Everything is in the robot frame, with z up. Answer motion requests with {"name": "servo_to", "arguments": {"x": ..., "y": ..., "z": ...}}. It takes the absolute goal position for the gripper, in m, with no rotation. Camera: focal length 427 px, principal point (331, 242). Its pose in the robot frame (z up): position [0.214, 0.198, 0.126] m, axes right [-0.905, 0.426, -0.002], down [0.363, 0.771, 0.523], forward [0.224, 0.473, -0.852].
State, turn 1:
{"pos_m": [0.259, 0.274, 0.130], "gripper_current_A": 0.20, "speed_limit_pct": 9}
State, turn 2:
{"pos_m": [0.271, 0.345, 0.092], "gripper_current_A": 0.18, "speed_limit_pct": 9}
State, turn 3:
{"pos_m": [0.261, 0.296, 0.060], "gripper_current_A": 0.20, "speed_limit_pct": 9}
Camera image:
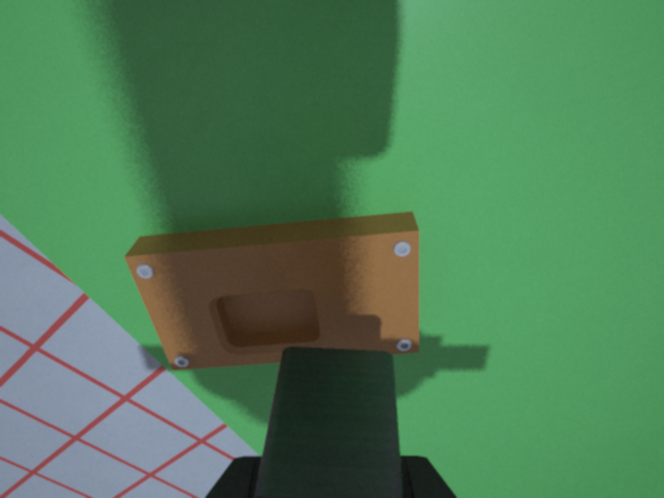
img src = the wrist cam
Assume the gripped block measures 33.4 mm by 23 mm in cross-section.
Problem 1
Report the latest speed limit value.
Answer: 9%

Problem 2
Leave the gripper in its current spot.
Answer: {"name": "servo_to", "arguments": {"x": 0.261, "y": 0.296, "z": 0.060}}

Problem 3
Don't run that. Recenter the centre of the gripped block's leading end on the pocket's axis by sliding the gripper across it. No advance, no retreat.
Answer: {"name": "servo_to", "arguments": {"x": 0.282, "y": 0.285, "z": 0.060}}
